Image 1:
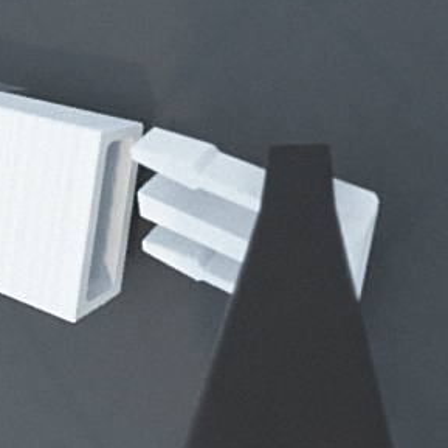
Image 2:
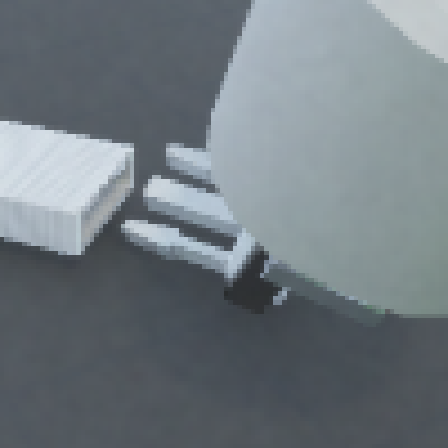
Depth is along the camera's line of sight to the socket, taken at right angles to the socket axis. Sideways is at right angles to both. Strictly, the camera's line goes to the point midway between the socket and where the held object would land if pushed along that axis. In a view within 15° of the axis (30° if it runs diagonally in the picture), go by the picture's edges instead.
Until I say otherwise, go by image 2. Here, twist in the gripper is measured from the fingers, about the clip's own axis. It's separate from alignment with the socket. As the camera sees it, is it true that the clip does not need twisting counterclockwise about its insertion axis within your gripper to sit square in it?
Yes

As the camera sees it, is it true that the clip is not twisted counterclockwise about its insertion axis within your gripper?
No

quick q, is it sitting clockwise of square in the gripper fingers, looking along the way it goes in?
no

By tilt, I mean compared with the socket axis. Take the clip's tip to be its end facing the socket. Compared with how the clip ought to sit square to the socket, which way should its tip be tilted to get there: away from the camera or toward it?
Toward it

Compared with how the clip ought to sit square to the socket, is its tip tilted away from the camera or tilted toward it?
Away from the camera

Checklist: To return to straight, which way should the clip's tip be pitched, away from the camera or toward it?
The tip should be pitched 6° toward the camera.

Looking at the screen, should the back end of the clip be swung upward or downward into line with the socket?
upward

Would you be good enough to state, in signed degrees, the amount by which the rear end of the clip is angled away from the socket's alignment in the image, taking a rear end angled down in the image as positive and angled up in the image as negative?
+5°

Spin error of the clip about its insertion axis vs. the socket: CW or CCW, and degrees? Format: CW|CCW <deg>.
CCW 28

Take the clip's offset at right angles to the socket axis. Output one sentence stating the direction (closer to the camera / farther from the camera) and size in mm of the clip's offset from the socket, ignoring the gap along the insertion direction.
The clip is 6 mm farther from the camera.

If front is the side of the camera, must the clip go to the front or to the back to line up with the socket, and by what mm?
To the front, 6 mm.

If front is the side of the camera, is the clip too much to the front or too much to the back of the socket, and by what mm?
Too much to the back, 6 mm.

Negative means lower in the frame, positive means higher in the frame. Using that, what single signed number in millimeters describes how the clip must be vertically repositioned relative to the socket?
-5 mm

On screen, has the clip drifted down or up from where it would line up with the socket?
Up

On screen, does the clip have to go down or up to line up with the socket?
Down
